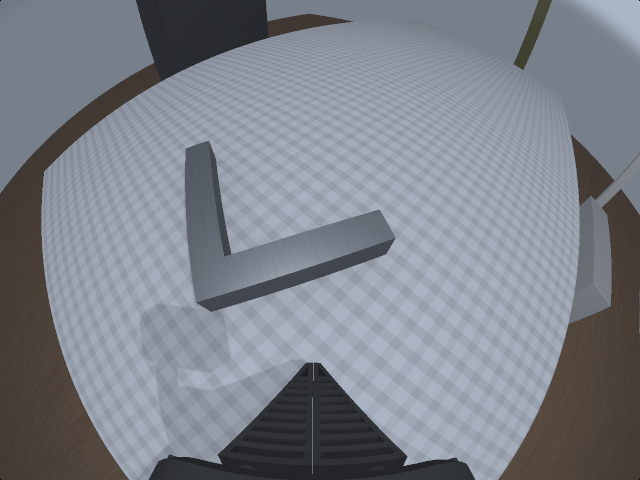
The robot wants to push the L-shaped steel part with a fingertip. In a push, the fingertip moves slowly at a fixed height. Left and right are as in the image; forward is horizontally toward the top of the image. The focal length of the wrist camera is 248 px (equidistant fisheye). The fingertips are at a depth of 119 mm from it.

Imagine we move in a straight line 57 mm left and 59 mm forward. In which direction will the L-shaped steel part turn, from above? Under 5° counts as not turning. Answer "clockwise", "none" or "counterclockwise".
clockwise

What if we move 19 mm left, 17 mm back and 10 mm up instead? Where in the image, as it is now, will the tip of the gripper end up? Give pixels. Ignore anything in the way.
(274, 402)

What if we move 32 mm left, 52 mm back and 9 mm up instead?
(248, 461)

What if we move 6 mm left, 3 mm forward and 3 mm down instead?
(302, 366)
